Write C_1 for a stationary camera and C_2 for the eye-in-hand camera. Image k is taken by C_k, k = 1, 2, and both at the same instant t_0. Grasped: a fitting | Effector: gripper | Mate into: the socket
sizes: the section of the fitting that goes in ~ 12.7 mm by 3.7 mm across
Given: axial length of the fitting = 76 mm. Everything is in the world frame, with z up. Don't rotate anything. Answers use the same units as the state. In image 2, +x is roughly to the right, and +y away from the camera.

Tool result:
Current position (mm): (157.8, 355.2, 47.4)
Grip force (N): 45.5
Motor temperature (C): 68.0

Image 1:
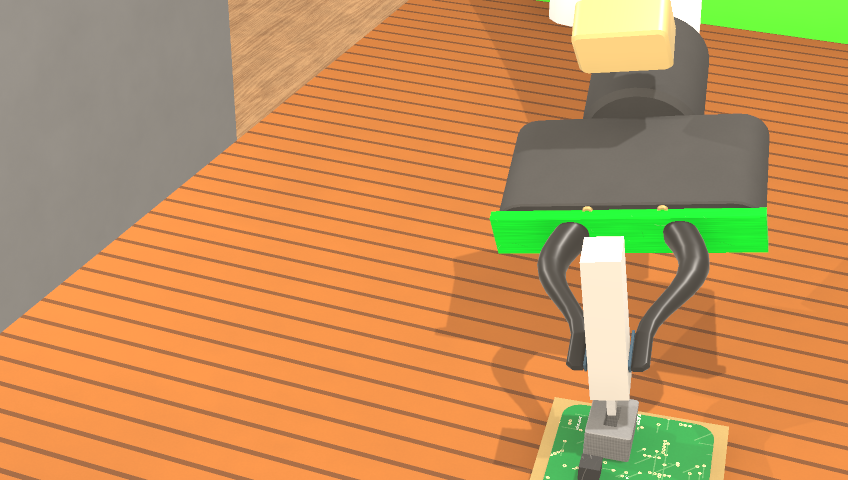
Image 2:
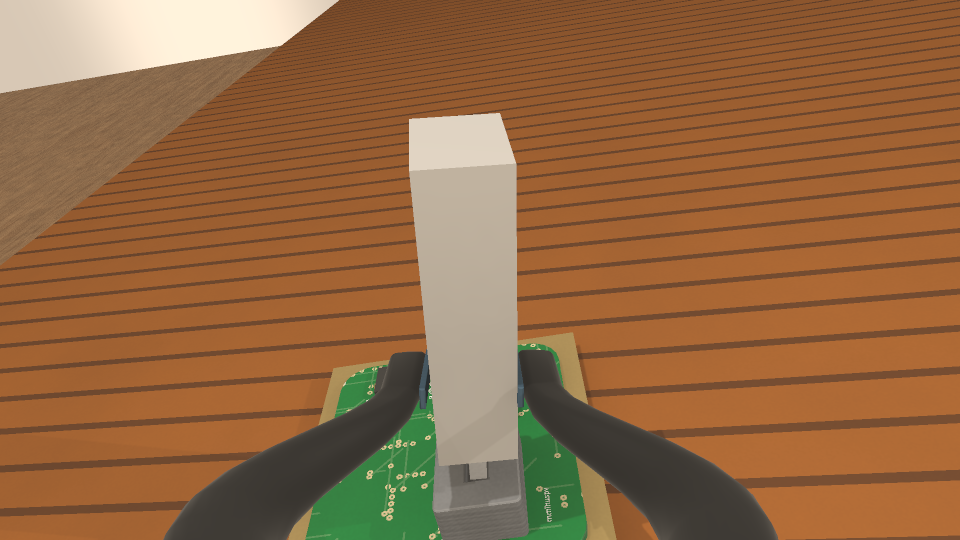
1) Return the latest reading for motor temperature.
68.0 C
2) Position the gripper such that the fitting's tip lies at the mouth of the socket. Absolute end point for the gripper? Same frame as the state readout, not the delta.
(157.7, 358.1, 45.1)
